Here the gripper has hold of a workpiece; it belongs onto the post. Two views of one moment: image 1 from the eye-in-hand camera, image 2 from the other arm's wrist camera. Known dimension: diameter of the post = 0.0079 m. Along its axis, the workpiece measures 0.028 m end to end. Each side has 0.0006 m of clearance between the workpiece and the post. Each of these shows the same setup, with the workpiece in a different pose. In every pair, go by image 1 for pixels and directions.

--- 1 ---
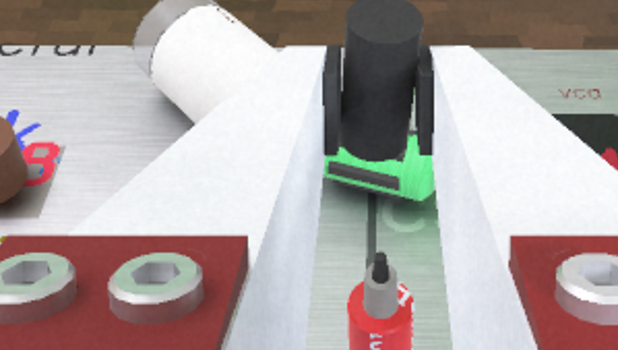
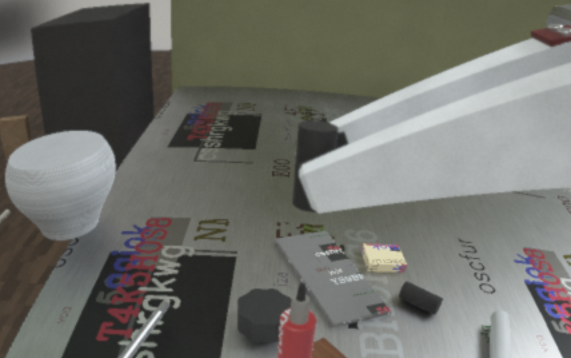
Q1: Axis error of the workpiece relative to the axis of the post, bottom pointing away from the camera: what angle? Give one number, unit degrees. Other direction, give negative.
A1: 0.0
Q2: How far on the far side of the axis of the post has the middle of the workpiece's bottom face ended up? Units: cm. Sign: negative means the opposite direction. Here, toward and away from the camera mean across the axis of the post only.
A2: 0.02
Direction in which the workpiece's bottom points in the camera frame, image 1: [-0.06, 0.76, 0.64]

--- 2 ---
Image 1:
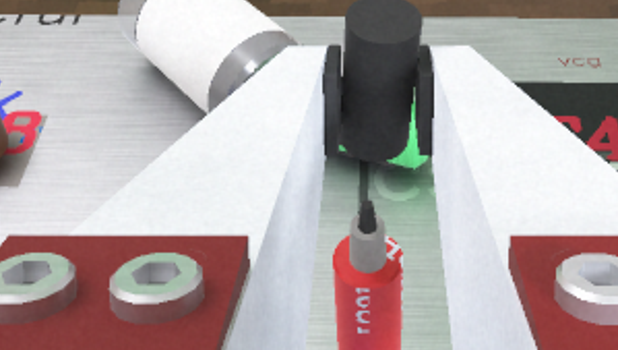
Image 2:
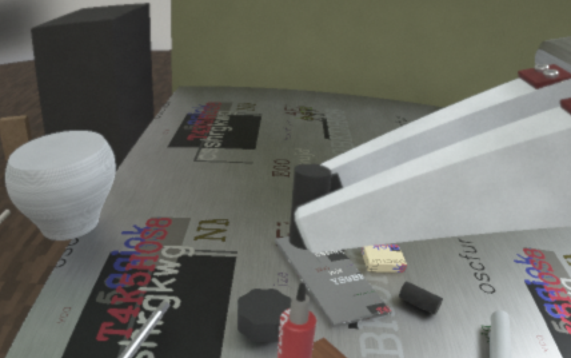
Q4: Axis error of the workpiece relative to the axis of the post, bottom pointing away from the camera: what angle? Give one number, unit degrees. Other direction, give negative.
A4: 0.0
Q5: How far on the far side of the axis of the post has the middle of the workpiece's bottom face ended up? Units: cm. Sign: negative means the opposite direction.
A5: 0.02
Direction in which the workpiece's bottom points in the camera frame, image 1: [-0.05, 0.76, 0.64]
